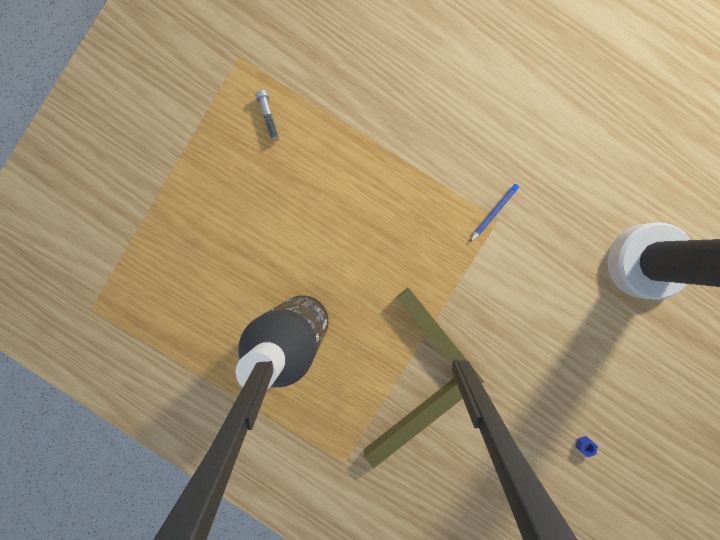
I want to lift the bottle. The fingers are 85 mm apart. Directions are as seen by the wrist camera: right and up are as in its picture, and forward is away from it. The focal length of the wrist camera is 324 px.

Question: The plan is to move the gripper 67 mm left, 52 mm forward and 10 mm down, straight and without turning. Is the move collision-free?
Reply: Yes

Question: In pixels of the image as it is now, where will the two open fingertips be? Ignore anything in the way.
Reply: (189, 357) and (323, 356)
